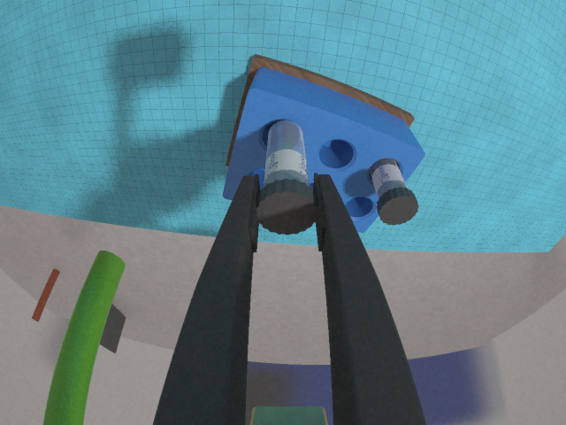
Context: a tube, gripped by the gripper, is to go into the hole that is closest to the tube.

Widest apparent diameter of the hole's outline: 37 px
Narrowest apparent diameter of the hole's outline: 31 px
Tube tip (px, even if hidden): (285, 135)
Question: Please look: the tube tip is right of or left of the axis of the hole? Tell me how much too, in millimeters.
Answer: 3.0 mm right
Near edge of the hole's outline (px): (281, 122)
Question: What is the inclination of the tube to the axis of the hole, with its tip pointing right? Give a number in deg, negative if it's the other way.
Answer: -2
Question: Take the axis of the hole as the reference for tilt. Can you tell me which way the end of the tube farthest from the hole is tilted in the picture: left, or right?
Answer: Right
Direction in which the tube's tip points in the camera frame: [0.00, -0.70, 0.71]
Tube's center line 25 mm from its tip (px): (286, 159)
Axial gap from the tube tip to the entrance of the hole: 3.4 mm
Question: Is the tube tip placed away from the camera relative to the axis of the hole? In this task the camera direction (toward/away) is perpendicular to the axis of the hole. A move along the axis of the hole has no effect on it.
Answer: No
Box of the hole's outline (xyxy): [261, 122, 298, 153]
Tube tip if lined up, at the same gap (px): (279, 141)
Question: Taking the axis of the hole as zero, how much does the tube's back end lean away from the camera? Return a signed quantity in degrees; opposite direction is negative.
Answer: -1
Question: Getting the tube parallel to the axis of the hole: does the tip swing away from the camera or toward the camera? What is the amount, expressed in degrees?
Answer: 1° toward
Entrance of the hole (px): (280, 138)
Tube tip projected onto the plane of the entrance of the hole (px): (285, 132)
